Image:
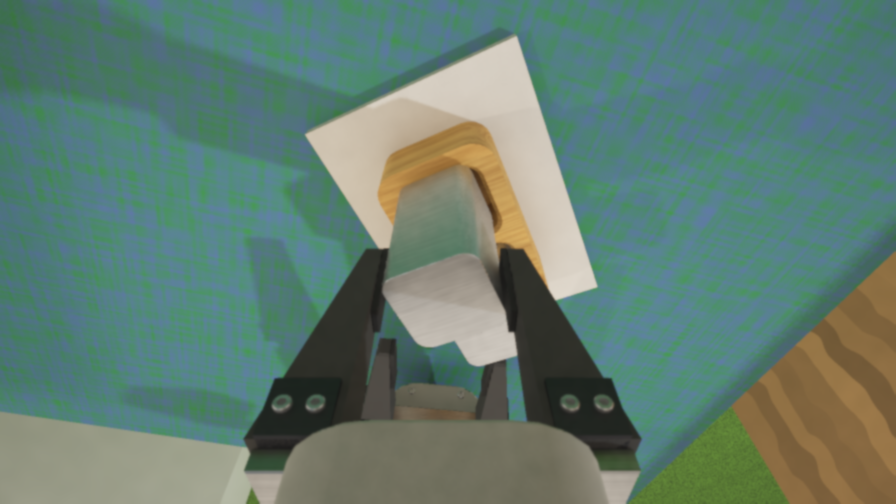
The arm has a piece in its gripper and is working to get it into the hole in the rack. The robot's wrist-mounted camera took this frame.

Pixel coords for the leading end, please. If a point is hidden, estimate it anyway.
(446, 207)
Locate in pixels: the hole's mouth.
(453, 211)
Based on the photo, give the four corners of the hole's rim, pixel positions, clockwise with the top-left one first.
(402, 194), (474, 165), (502, 228), (434, 252)
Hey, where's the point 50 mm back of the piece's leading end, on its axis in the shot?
(445, 272)
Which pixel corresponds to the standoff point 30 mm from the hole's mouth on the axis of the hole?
(454, 247)
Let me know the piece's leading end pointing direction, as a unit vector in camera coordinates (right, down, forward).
[0.00, -0.58, 0.81]
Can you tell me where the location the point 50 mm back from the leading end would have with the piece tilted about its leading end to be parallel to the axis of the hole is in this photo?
(445, 272)
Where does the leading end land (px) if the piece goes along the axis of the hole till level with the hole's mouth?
(446, 203)
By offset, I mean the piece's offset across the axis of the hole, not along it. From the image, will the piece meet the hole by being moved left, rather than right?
No
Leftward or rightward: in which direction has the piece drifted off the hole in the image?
Leftward
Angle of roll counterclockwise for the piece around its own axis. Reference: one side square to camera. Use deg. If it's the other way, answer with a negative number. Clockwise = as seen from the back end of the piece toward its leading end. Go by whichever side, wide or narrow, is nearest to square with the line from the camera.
24
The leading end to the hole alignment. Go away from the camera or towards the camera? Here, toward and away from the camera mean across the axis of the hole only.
away
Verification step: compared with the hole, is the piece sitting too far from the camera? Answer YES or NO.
NO
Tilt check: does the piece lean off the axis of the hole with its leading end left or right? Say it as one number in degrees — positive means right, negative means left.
0
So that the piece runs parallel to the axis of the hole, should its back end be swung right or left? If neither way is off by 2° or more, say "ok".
ok
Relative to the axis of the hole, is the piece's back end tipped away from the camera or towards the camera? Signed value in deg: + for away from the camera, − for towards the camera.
0
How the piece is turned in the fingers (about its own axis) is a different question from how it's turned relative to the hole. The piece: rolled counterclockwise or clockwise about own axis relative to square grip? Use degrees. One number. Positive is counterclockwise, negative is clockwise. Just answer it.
24
